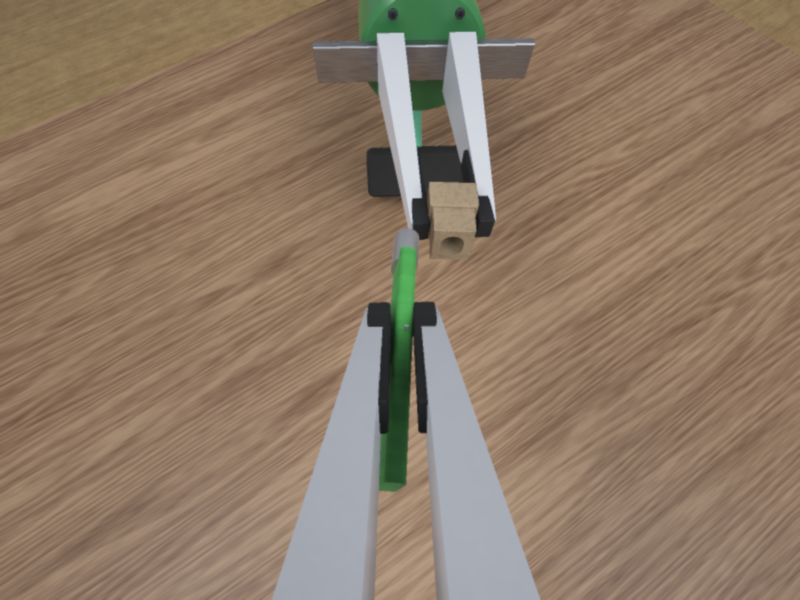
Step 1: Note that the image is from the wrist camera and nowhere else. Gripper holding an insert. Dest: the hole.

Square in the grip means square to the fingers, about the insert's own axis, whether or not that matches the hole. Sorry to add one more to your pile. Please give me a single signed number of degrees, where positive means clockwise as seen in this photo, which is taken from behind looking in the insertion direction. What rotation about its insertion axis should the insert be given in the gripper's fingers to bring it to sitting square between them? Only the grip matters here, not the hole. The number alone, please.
-12.0
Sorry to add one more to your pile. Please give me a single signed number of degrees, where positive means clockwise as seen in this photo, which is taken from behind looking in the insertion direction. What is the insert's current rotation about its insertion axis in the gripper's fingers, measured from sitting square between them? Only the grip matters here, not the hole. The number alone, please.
12.0
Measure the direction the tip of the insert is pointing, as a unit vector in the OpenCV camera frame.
[0.06, -0.84, 0.54]
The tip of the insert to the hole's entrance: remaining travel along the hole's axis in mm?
7.3 mm
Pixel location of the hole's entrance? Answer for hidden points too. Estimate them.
[451, 246]
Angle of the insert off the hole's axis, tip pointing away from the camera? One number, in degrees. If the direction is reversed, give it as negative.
3.2
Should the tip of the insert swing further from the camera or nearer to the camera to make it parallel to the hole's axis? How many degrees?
nearer, 3.2 deg
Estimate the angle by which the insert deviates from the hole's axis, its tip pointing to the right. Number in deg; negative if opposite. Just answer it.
1.7
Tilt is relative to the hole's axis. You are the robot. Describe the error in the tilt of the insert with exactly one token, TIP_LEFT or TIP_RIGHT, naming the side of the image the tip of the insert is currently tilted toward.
TIP_RIGHT
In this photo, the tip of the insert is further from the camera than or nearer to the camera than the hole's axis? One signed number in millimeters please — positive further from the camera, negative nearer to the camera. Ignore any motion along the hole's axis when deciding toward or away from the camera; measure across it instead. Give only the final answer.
-14.9
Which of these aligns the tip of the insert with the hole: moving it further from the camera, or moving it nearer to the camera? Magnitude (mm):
further, 14.9 mm
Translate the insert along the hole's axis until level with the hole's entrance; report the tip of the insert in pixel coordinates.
[406, 222]
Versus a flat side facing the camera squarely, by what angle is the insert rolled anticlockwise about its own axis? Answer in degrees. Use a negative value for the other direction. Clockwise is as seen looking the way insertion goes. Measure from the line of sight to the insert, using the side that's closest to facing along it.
-9.7
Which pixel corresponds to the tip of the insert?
[405, 238]
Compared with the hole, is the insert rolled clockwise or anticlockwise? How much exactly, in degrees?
clockwise, 10.0 deg
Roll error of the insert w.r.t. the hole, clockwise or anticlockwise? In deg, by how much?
clockwise, 10.0 deg
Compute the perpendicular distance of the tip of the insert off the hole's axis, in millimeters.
22.7 mm
